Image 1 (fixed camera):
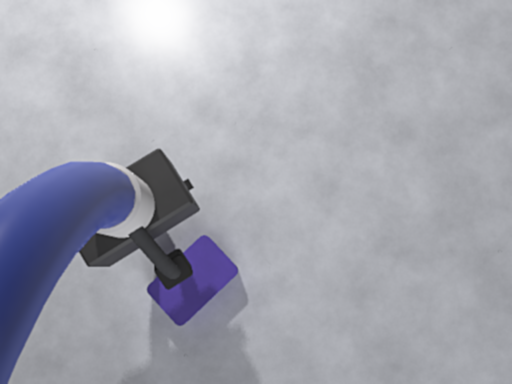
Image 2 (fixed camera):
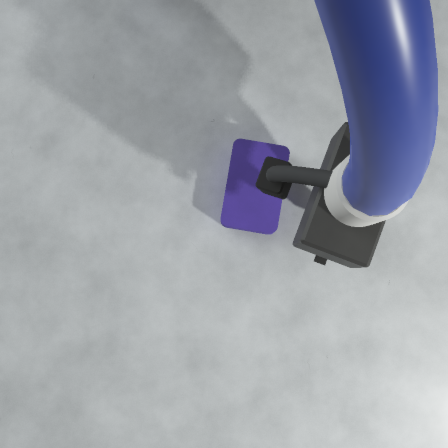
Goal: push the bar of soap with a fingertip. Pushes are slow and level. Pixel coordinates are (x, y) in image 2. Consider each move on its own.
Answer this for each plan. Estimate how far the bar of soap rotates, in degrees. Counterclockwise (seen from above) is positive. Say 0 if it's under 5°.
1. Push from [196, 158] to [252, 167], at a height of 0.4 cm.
-28
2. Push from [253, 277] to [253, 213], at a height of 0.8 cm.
0
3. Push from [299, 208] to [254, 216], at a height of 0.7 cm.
-34
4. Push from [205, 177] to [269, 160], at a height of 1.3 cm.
-44
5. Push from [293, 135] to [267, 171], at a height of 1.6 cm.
0
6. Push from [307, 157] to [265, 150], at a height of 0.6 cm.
29
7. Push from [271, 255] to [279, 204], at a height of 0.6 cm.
26
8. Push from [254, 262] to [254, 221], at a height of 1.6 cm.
0
